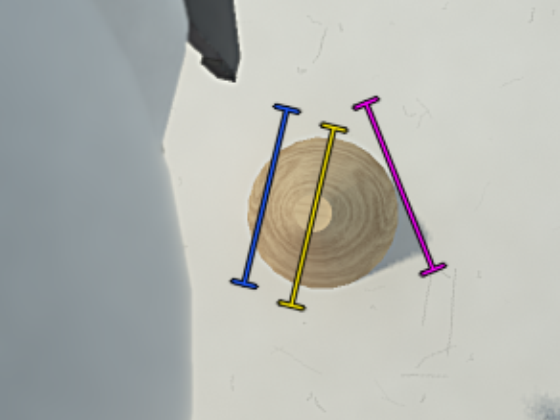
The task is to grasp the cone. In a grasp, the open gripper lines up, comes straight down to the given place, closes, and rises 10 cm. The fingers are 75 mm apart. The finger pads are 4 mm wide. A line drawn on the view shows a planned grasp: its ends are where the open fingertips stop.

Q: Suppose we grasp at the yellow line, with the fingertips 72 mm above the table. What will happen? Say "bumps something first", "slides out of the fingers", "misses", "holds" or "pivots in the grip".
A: holds
